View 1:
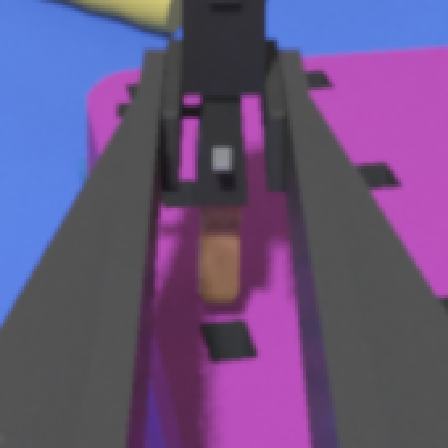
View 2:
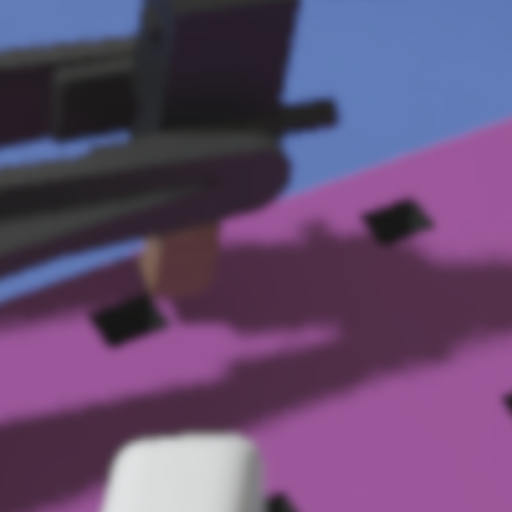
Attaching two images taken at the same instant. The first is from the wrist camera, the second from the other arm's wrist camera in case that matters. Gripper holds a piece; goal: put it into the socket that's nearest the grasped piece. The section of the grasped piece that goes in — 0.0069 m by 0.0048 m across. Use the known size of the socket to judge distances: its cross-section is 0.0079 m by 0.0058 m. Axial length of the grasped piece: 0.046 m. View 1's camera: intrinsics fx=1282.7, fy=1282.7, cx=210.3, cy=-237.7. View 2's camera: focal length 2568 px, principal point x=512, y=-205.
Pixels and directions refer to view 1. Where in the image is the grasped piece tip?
x=218, y=290

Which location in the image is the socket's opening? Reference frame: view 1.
x=228, y=340

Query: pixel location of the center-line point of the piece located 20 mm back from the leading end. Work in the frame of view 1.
x=221, y=136

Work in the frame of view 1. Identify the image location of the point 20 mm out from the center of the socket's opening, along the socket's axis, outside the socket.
x=230, y=183

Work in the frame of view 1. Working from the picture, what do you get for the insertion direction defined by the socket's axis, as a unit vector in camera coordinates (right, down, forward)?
[-0.01, 0.99, 0.17]

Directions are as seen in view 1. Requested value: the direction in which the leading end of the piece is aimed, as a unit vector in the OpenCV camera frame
[-0.02, 0.99, 0.16]

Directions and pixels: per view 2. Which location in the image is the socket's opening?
x=129, y=320

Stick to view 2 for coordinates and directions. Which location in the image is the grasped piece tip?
x=174, y=284

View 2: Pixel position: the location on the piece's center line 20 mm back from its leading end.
x=195, y=156

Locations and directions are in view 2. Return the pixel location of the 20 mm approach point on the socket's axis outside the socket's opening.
x=145, y=193

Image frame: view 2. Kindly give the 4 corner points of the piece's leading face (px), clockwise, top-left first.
x=148, y=277, x=191, y=269, x=201, y=292, x=157, y=300

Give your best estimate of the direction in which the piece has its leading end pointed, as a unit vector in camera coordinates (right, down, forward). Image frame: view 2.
[-0.19, 0.79, 0.59]

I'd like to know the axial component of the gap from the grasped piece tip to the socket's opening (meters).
0.003 m

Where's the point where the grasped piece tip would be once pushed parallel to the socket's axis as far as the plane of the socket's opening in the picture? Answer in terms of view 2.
x=172, y=303

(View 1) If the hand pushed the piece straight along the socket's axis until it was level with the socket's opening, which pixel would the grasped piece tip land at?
x=218, y=313

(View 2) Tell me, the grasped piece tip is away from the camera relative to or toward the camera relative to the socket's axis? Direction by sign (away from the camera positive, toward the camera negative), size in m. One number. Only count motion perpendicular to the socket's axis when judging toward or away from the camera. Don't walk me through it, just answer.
0.003

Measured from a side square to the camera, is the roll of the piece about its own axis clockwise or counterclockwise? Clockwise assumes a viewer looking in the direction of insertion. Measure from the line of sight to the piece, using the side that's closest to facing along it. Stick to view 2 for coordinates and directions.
counterclockwise

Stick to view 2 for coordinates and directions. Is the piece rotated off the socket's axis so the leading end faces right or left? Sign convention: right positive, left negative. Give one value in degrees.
-1

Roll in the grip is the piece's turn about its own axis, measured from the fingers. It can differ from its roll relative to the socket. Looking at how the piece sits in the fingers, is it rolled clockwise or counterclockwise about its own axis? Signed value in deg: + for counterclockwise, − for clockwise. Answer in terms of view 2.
0

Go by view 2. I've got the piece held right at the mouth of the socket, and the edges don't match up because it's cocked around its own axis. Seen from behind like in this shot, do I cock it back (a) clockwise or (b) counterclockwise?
b

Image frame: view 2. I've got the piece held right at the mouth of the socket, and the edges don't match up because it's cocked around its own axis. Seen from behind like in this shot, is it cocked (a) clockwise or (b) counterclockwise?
a

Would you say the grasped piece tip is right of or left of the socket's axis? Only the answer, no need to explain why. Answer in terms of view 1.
left

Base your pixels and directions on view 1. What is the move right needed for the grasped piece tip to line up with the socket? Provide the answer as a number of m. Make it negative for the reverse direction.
0.001
